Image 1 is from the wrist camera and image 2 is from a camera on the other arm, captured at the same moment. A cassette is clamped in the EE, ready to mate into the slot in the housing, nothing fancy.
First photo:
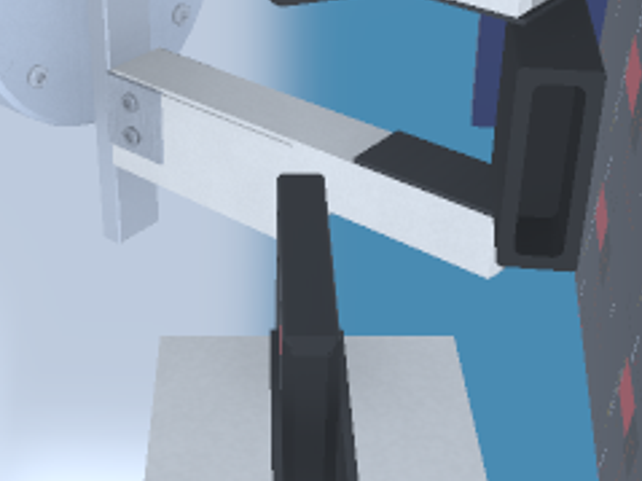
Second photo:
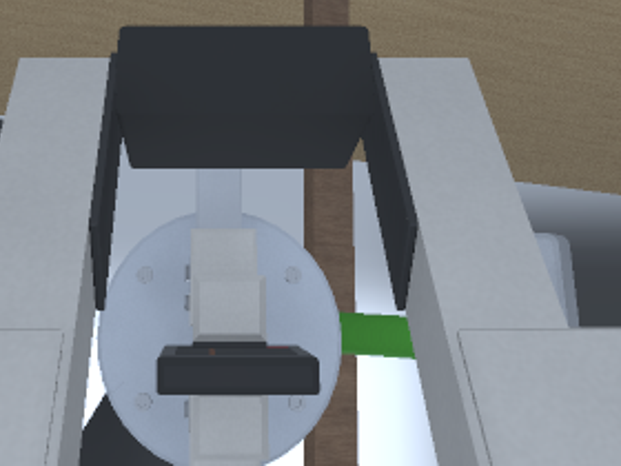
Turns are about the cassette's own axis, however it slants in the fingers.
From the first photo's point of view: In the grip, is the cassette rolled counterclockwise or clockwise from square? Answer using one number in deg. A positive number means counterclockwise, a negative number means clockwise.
0.0
